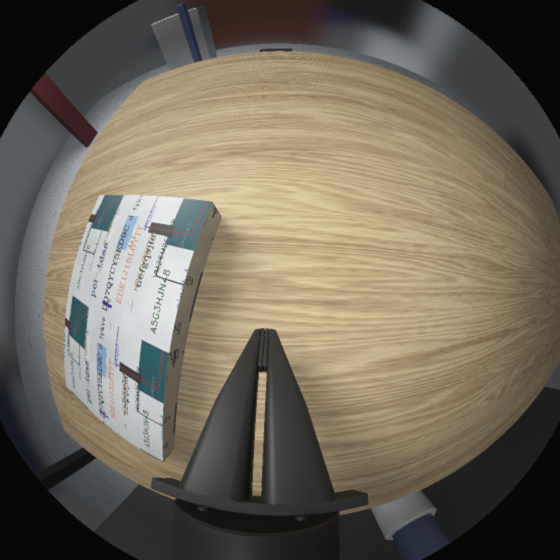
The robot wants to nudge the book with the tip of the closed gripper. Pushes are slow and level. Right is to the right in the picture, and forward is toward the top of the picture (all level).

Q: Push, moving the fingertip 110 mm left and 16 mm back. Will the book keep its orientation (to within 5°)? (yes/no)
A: no

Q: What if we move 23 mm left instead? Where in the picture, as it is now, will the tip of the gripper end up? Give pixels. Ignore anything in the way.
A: (230, 330)
